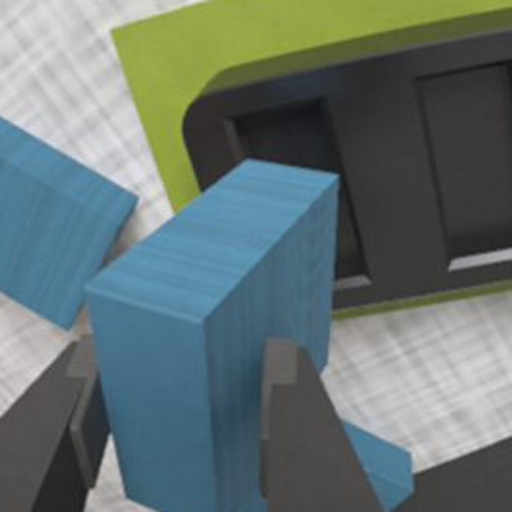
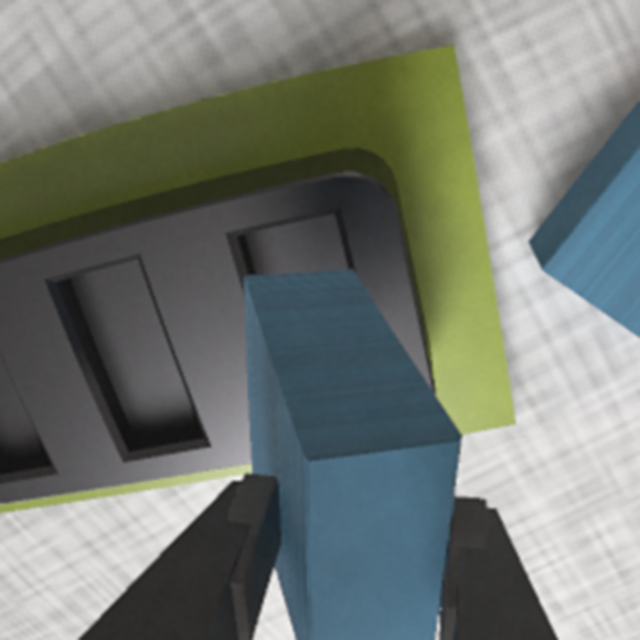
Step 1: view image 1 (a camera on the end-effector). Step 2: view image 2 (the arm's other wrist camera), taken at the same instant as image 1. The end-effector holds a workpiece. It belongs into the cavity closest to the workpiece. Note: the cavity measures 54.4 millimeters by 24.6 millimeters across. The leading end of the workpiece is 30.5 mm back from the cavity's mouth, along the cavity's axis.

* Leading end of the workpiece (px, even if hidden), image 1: (290, 266)
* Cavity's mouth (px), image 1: (300, 204)
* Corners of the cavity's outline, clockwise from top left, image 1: (231, 123), (320, 104), (364, 279), (283, 292)
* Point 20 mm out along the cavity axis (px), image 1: (293, 239)
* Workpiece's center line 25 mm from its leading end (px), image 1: (245, 321)
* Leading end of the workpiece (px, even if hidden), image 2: (297, 383)
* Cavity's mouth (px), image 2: (311, 328)
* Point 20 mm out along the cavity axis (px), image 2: (304, 367)
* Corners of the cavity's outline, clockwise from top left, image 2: (234, 238), (334, 216), (382, 409), (294, 426)
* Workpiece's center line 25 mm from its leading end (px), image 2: (323, 451)
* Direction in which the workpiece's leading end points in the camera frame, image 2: [-0.38, -0.48, 0.79]
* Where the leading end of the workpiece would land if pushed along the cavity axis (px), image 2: (309, 321)
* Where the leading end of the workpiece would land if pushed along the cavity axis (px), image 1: (302, 210)
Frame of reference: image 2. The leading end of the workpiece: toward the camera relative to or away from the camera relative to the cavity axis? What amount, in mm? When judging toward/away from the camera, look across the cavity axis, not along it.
1.7 mm toward
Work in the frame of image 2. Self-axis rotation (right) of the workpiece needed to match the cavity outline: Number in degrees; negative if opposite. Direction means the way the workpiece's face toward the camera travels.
-16
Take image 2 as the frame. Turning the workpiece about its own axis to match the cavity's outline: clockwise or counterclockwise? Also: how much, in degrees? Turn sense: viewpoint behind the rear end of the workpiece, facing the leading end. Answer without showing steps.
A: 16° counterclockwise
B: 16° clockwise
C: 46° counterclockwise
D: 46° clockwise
A
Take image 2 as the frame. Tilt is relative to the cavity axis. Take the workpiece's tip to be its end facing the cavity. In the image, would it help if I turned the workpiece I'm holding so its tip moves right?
Yes
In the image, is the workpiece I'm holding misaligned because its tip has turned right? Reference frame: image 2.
No
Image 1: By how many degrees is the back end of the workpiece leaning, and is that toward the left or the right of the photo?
17°, toward the left.
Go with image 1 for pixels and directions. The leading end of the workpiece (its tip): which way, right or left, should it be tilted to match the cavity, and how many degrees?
Left, 17°
